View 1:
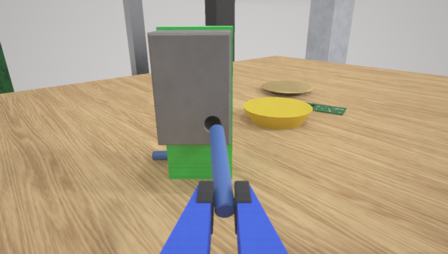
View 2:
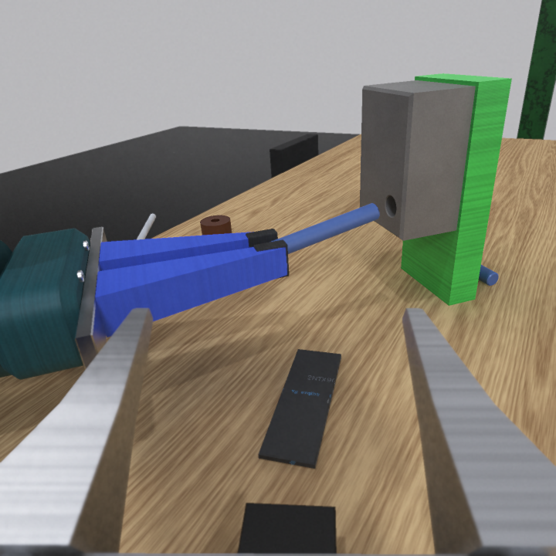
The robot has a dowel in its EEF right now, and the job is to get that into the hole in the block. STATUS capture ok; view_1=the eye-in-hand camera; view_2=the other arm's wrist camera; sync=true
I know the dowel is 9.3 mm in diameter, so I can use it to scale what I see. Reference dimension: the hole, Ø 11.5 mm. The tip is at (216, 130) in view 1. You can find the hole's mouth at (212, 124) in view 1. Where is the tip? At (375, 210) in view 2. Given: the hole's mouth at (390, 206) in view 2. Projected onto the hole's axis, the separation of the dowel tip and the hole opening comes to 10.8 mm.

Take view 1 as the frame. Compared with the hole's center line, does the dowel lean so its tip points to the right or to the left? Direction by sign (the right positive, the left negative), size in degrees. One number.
-5.2
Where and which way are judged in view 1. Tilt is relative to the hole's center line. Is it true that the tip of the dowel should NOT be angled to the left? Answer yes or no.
yes
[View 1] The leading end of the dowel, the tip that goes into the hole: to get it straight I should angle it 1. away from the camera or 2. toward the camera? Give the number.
1
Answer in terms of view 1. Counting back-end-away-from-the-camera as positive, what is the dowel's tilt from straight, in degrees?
8.9 degrees
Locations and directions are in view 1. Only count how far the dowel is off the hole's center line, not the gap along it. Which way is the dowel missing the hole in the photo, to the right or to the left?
It's missing it to the right.
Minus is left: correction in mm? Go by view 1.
-3.0 mm
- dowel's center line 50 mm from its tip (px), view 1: (222, 183)
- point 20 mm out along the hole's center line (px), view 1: (211, 136)
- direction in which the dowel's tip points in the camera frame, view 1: [-0.08, -0.51, 0.86]
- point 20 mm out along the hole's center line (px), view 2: (357, 212)
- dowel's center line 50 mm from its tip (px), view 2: (292, 243)
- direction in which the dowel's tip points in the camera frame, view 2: [0.91, -0.36, 0.22]
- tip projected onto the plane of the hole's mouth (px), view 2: (393, 207)
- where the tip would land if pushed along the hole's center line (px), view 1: (217, 124)
